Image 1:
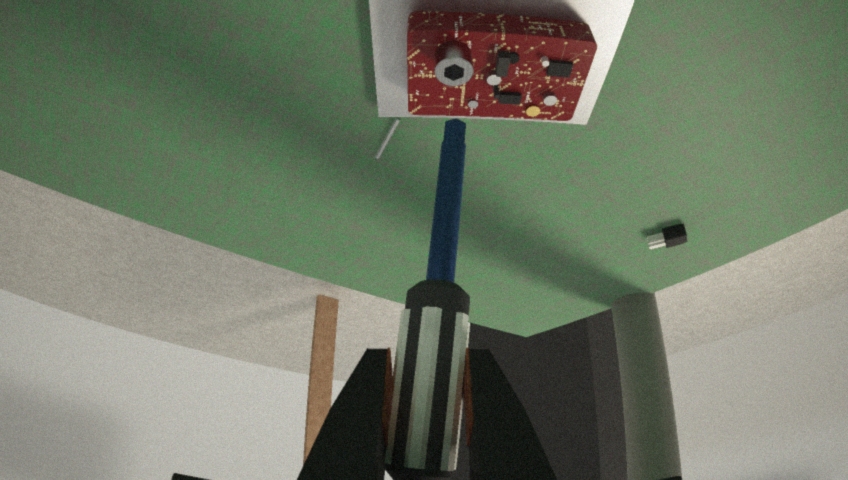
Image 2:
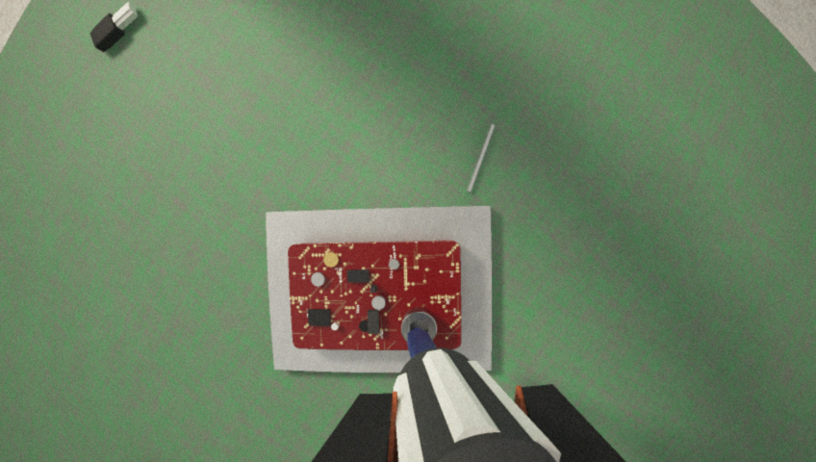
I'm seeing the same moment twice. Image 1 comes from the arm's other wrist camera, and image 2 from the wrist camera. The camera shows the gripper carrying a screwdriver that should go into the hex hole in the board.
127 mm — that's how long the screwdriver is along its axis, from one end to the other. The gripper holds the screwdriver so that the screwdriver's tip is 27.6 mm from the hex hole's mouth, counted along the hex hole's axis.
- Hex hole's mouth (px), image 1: [454, 72]
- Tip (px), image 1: [455, 124]
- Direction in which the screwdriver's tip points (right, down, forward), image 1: [0.11, -0.90, 0.41]
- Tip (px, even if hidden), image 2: [417, 338]
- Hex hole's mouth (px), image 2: [418, 329]
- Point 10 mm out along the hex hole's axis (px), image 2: [418, 334]
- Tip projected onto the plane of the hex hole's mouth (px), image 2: [419, 322]
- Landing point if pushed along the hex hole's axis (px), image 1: [453, 77]
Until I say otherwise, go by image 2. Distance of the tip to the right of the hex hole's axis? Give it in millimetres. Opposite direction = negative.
0.1
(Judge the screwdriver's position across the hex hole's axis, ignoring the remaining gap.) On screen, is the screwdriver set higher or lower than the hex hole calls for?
higher
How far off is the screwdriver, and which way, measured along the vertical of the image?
3.0 mm toward the top
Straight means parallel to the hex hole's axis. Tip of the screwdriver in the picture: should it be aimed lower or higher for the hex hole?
higher
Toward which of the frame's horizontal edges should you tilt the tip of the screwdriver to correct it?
Toward the top edge
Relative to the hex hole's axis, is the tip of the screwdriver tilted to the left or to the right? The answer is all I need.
Left
